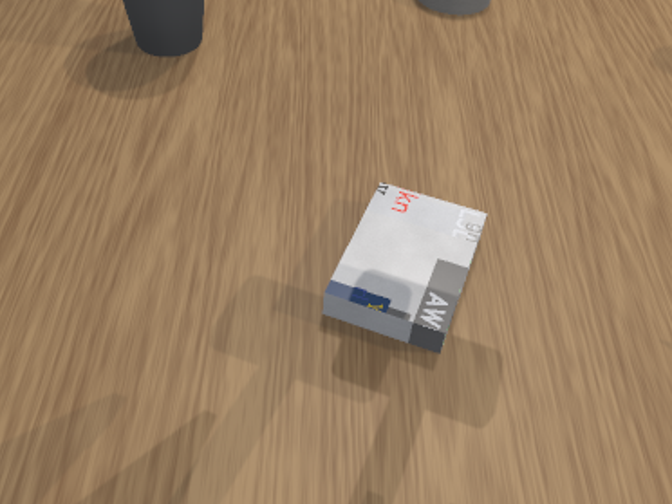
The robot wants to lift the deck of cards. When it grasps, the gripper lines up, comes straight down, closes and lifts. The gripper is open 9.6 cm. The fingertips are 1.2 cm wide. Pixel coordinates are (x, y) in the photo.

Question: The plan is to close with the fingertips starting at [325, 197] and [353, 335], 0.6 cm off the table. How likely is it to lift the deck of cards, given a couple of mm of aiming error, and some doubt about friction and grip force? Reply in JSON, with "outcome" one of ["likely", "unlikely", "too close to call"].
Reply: {"outcome": "unlikely"}
